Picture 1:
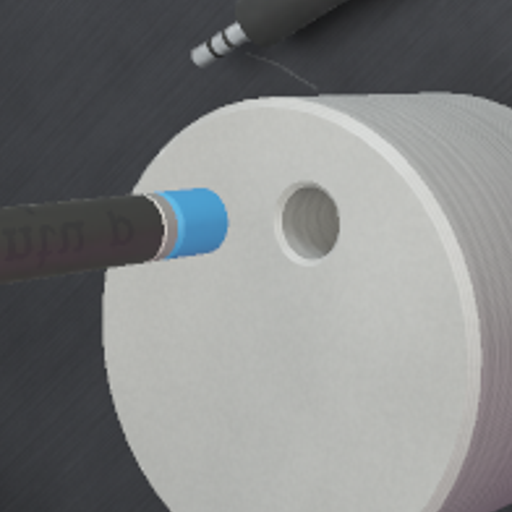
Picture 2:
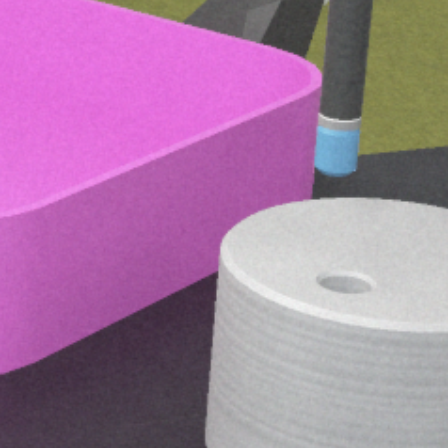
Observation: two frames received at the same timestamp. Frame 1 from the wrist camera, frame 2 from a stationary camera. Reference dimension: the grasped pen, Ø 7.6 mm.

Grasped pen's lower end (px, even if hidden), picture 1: (209, 220)
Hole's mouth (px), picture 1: (306, 223)
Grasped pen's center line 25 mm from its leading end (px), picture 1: (35, 241)
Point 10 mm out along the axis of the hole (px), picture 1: (254, 230)
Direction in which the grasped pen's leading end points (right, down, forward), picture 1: [0.48, -0.02, 0.88]
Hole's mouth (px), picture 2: (346, 281)
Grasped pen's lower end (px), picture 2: (334, 171)
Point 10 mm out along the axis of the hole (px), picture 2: (351, 230)
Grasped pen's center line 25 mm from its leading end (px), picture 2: (347, 37)
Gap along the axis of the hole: 21.8 mm
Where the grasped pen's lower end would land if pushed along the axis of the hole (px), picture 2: (323, 283)
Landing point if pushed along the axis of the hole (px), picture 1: (329, 205)

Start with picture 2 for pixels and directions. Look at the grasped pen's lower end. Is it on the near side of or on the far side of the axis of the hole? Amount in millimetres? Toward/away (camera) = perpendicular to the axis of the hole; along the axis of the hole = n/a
Near side, 2.1 mm
